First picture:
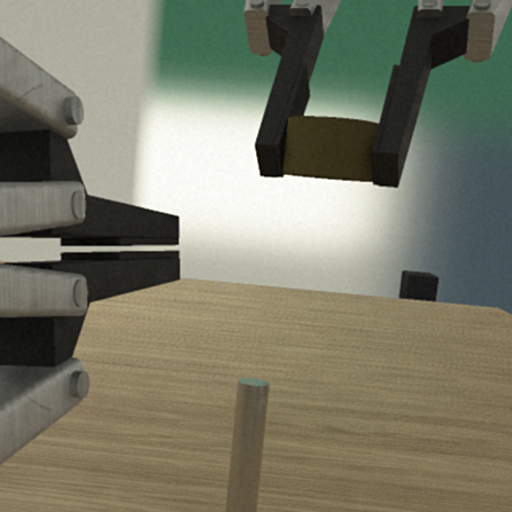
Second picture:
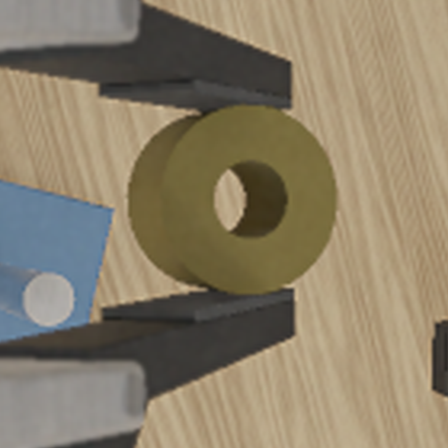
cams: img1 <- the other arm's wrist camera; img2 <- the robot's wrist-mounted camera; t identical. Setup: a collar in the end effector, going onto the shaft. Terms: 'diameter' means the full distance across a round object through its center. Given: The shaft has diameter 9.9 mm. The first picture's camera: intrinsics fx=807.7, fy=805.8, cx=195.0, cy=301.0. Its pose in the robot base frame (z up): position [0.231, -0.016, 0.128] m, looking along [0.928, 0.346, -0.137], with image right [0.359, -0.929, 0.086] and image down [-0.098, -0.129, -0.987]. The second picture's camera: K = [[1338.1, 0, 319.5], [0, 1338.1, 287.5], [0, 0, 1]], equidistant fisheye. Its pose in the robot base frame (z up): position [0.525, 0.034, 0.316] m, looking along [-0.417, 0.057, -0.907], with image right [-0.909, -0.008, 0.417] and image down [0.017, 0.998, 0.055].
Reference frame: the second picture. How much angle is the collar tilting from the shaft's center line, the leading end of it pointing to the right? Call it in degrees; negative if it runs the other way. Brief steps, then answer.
Leading end at (210, 200)
10 mm back along its center line: (235, 199)
If it were straight, that would be at (235, 199)
The difference has a component of 0.0 px to the left
At about 6.8 px/mm, that's 0.0 / 6.8 = 0.0 mm
Its rear end leans asin(0.0 / 10) = 0° that way
Final answer: 0
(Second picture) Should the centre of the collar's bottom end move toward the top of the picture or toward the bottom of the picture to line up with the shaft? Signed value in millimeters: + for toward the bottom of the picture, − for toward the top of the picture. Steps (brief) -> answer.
Leading end at (210, 200), shaft at (48, 299)
Gap along the axis ≈ 63.9 mm
Pushed straight on, it lands at (95, 202)
Its miss has a component of 96.5 px toward the top of the picture
Scale that way ≈ 5.31 px/mm
Offset = 96.5 / 5.31 = 18.2 mm
Final answer: 18.2
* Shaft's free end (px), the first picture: (253, 381)
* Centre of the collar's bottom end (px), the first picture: (327, 178)
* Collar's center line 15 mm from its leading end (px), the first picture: (333, 124)
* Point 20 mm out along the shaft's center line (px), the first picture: (260, 318)
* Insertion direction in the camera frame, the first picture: [-0.09, 0.99, 0.14]
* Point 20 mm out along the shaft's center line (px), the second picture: (74, 307)
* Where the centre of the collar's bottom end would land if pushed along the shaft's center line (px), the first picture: (304, 397)
